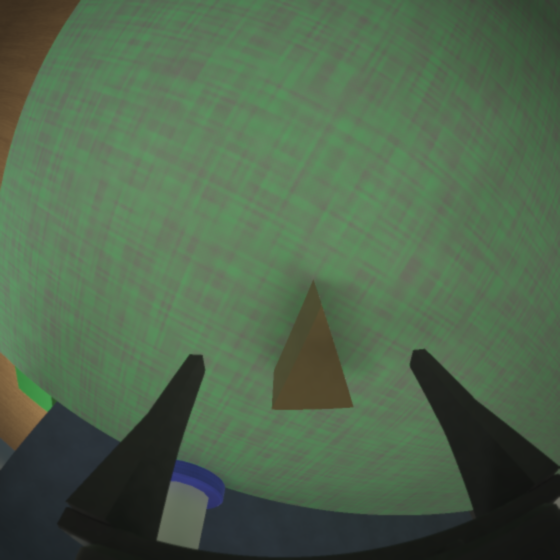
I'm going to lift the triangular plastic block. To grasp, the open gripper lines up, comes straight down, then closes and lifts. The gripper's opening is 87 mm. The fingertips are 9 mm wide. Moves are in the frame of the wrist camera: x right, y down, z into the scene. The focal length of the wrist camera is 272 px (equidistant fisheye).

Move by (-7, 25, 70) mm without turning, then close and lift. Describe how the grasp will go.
It's held firmly, and lifts cleanly.

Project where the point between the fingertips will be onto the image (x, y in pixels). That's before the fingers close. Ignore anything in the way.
(287, 367)

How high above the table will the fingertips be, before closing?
10 mm

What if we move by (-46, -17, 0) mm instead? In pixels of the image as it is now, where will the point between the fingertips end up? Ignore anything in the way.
(196, 319)

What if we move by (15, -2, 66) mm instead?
(323, 328)

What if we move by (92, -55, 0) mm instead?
(491, 235)

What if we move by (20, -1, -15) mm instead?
(369, 370)

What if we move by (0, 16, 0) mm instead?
(309, 399)

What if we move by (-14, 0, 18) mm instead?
(275, 352)
